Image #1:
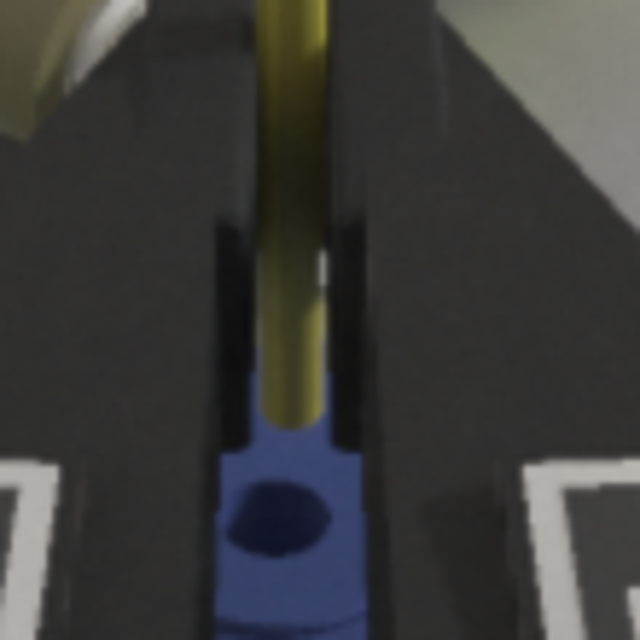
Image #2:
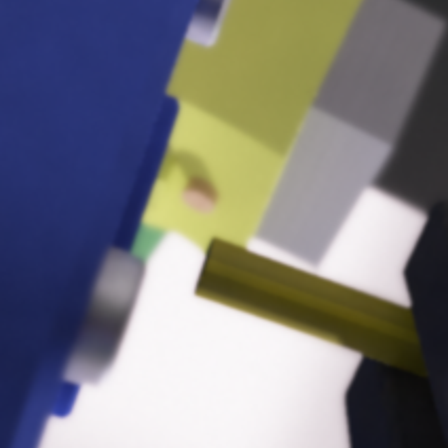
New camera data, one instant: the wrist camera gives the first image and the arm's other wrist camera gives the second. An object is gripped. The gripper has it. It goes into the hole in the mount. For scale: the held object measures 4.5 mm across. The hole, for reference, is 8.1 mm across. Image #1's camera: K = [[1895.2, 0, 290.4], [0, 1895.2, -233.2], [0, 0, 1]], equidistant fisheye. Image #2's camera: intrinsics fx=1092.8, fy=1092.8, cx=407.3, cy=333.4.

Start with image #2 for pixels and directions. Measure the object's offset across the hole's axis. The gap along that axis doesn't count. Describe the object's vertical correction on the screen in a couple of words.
Move it down
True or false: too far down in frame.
False
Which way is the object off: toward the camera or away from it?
Away from the camera, 6.1 mm.
